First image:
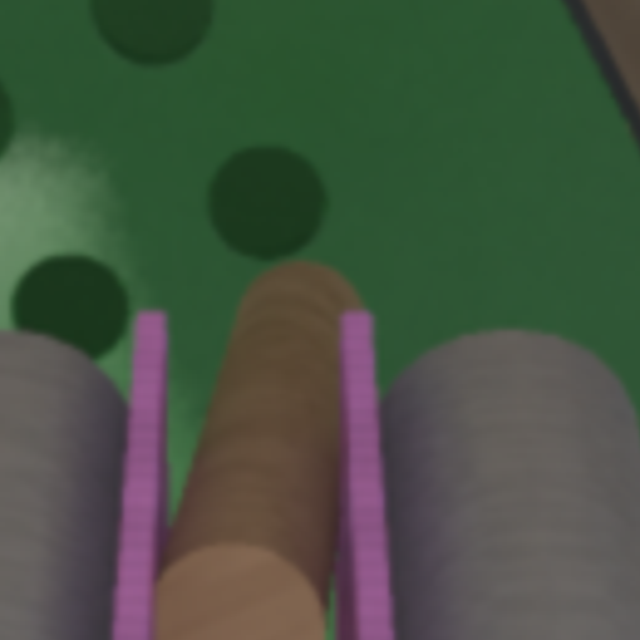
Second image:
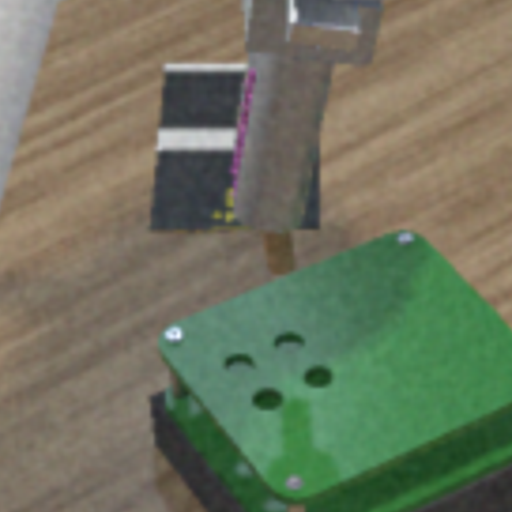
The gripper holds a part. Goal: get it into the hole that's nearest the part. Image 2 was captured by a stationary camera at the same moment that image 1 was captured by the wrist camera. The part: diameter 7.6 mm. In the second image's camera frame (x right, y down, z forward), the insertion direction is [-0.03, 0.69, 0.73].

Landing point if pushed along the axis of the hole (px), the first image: (295, 194)
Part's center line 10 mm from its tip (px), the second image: (277, 239)
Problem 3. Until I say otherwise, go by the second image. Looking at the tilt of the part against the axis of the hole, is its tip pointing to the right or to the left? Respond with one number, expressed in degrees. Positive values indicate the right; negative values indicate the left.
4
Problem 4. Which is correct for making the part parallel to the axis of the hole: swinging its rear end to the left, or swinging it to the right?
Right
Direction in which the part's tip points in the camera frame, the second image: [0.04, 0.63, 0.78]
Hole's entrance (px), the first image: (266, 205)
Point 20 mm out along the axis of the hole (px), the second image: (285, 289)
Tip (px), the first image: (301, 324)
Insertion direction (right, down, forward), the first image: [0.02, -0.39, 0.92]
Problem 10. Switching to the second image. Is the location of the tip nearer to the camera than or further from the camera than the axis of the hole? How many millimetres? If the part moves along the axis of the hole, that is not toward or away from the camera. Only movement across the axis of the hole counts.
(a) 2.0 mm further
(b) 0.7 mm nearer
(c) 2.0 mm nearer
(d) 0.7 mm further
a
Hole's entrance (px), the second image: (289, 342)
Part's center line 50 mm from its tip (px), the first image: (235, 626)
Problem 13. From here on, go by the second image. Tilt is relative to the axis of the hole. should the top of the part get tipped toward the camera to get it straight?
no
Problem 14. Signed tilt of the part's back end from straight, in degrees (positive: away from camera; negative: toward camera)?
-4°
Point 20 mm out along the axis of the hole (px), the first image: (268, 297)
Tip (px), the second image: (281, 265)
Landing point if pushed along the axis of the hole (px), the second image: (286, 337)
